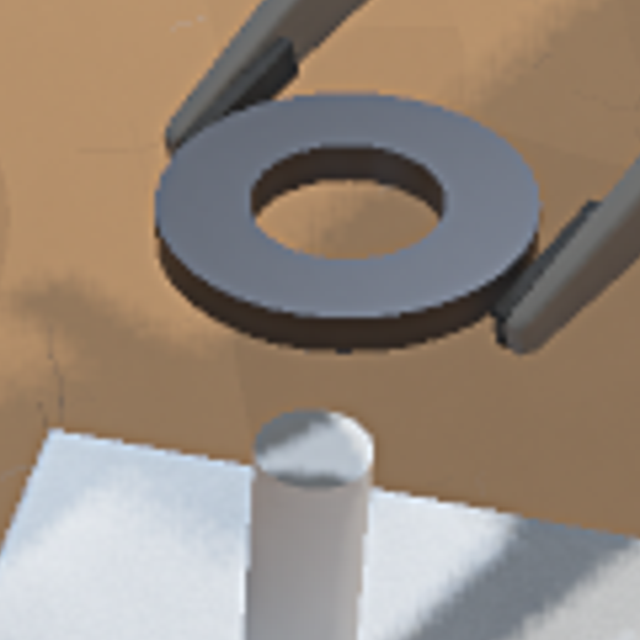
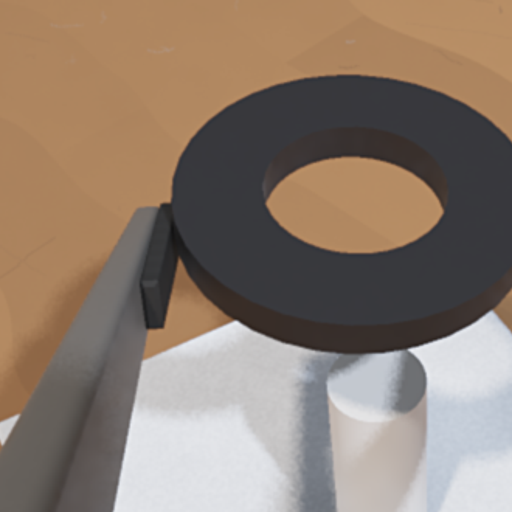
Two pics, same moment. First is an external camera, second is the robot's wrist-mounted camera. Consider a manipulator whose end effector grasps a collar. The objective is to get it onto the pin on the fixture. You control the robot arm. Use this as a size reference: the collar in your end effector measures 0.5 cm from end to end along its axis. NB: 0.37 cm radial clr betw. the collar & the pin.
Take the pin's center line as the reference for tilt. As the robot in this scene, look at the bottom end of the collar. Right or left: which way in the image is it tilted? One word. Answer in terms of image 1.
right
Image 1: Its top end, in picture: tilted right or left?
left
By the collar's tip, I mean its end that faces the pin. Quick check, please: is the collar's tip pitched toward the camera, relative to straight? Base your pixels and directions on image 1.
Yes
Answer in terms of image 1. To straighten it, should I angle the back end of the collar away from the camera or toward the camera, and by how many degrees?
Toward the camera, 2.5 degrees
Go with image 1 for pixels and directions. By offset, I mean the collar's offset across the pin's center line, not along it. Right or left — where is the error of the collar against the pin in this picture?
Right
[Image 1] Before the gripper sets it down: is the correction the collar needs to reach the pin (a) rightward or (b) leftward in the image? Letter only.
b
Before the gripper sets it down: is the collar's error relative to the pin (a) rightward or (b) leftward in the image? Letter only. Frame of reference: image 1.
a
